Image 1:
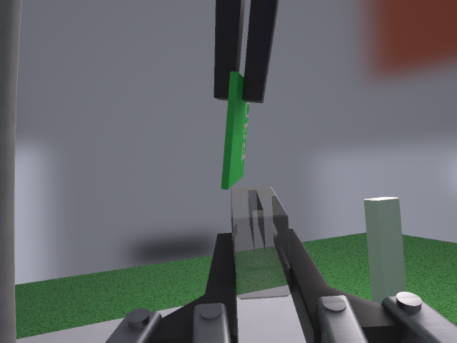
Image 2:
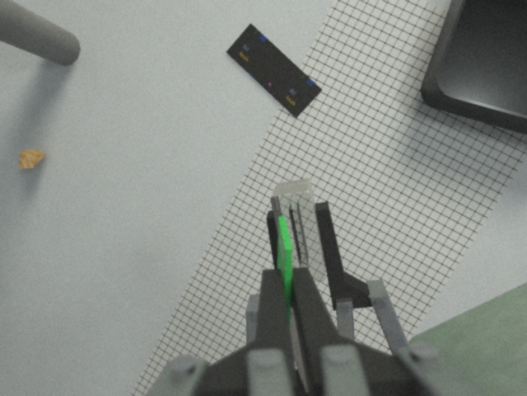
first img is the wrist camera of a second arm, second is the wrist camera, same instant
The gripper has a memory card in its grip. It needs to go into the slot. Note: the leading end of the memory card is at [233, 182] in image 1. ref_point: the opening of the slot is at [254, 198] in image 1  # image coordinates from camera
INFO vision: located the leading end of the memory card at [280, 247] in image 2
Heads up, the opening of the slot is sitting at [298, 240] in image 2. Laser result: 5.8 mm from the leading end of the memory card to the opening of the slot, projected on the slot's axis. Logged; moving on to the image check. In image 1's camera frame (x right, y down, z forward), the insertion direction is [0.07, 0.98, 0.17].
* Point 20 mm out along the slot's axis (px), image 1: [250, 135]
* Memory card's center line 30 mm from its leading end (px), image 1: [241, 85]
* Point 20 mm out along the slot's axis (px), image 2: [296, 263]
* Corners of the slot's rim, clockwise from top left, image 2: [288, 210], [296, 208], [308, 269], [300, 270]
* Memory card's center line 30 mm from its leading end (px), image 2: [287, 285]
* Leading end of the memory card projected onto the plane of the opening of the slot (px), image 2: [281, 241]
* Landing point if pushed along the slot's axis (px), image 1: [234, 200]
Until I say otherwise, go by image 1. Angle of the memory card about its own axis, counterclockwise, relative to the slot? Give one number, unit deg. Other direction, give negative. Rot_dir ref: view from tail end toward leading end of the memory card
-12
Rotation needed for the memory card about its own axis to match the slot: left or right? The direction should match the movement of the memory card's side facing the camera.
Right
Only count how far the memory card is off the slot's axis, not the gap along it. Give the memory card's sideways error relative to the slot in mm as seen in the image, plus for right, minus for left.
-6.4 mm
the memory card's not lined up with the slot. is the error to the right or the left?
to the left
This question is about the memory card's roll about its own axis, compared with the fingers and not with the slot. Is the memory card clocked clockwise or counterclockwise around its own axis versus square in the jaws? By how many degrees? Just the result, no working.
Clockwise, 4 deg
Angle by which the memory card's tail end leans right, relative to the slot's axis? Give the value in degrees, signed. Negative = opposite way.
+9
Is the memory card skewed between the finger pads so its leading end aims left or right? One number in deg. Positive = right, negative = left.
0
